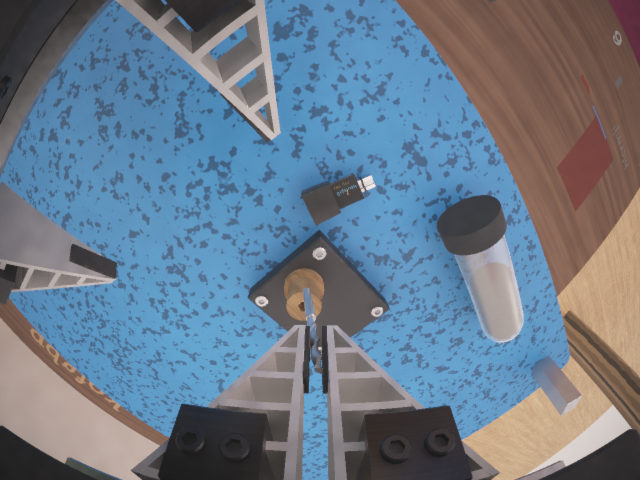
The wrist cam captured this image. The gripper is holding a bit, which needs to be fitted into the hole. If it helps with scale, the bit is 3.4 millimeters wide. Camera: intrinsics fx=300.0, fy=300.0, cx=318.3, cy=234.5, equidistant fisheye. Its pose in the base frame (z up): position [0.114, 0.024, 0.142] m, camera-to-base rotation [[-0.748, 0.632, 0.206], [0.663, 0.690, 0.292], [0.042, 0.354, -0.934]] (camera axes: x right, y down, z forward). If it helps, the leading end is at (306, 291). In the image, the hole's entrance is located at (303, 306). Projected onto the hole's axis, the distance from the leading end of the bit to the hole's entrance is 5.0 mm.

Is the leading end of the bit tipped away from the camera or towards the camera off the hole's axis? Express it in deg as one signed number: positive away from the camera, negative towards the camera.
7
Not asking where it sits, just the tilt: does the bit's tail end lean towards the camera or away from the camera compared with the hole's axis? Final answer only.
towards
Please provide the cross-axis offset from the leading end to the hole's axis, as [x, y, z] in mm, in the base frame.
[8.6, 7.5, 0.0]
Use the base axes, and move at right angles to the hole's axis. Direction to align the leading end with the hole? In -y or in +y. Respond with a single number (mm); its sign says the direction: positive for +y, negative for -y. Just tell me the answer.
8
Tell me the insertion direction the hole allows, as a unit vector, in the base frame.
[0.00, 0.00, -1.00]
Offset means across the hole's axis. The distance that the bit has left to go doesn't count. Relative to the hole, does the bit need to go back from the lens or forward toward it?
Back from the lens, 11 mm.
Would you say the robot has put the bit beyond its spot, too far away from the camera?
No
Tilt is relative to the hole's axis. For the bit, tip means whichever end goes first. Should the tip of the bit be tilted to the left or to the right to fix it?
The tip should be tilted to the right.
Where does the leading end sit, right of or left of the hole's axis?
right
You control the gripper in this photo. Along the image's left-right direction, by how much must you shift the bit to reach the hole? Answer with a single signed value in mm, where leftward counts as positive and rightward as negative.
+1 mm
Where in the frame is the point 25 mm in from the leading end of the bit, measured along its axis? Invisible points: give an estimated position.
(311, 321)
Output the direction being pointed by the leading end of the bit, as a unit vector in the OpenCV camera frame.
[-0.10, -0.23, 0.97]
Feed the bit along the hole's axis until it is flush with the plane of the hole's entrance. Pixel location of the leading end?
(306, 285)
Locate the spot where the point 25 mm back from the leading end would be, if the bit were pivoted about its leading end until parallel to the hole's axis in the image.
(307, 328)
